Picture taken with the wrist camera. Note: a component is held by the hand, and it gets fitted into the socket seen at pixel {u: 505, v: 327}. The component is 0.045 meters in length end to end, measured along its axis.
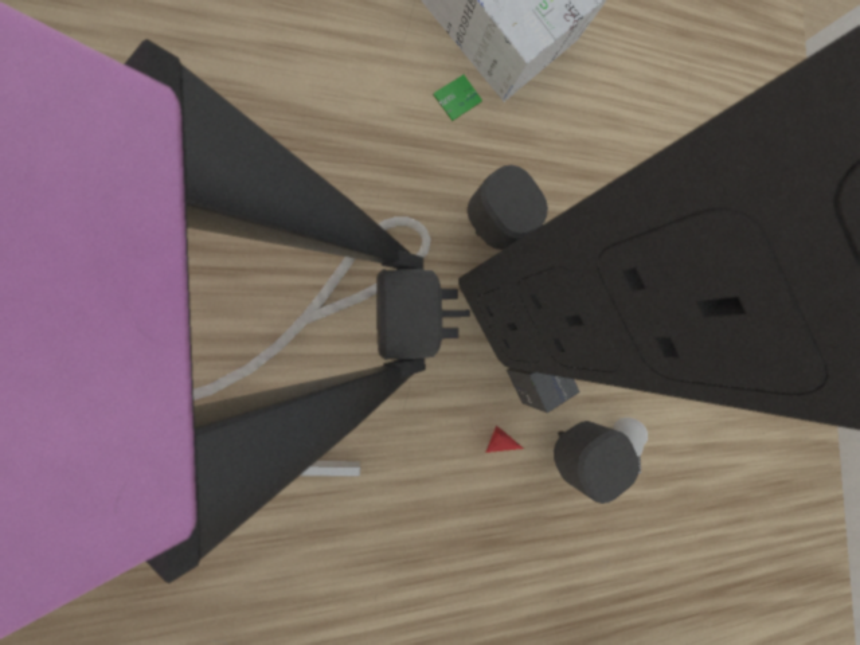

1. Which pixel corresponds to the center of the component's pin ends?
[462, 313]
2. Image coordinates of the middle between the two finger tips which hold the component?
[418, 314]
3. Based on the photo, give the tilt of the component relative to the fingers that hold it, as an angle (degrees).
47 deg
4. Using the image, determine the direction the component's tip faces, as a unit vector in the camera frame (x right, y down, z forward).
[0.98, -0.02, 0.22]
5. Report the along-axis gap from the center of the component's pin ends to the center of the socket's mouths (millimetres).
19.4 mm
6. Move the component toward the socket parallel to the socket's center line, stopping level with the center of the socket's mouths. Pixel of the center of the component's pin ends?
[491, 297]
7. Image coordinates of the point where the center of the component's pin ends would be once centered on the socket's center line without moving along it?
[477, 344]
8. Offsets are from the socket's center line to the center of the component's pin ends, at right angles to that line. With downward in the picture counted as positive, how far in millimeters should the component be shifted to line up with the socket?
+18.6 mm
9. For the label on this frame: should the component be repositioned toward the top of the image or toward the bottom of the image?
Bottom
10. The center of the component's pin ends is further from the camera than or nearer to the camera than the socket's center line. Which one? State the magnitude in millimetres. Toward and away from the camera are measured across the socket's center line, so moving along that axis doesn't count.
Nearer, 5.1 mm
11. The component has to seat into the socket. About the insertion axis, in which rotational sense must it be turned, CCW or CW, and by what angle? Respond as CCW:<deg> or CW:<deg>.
CCW:5
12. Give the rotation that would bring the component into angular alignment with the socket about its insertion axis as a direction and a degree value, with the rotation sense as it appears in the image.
anticlockwise 5 deg
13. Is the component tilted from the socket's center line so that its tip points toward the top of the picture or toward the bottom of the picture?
Down
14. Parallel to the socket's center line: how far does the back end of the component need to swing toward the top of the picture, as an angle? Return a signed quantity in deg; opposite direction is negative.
-27
